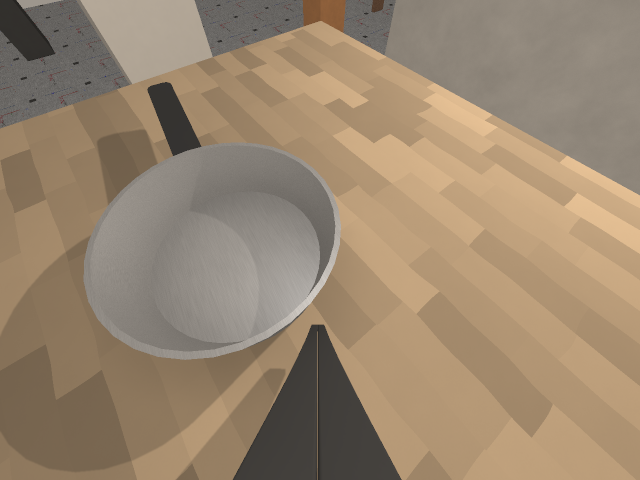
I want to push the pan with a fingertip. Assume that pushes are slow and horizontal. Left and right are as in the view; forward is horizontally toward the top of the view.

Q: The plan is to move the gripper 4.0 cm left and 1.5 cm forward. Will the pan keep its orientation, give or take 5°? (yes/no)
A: no

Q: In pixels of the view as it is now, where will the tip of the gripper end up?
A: (254, 303)

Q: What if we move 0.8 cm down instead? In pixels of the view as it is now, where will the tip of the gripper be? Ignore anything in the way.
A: (317, 330)

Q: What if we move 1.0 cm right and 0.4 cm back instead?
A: (334, 335)

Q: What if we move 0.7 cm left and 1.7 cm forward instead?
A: (306, 300)

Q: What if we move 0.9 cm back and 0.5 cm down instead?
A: (317, 346)
